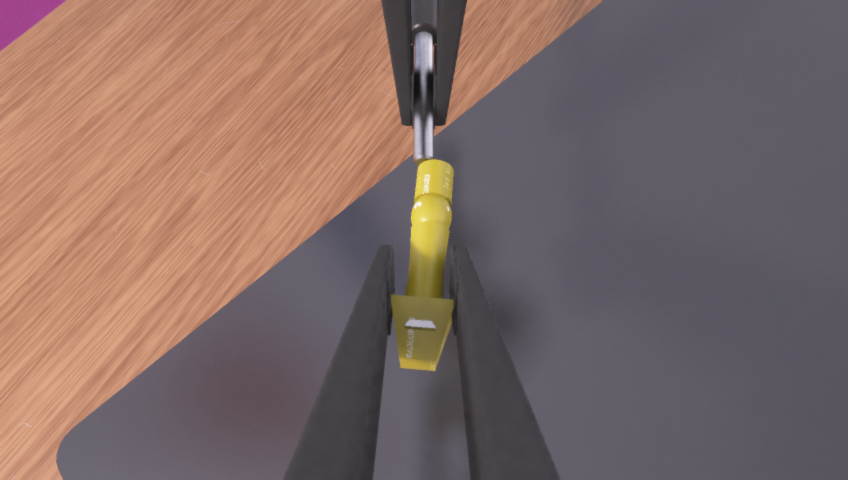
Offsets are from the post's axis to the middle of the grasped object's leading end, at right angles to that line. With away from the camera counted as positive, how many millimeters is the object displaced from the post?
3.2 mm
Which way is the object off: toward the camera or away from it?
Away from the camera, 3.2 mm.
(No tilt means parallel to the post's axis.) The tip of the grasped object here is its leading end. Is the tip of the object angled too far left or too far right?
Too far right
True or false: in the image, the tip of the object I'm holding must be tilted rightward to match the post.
False
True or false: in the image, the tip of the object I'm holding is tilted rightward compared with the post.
True
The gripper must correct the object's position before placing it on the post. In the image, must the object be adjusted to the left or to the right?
To the left
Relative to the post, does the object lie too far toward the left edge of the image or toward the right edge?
It lies too far toward the right edge.
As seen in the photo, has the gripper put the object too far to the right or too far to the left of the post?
It has put it too far to the right.
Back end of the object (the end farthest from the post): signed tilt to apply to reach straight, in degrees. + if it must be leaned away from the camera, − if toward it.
4°
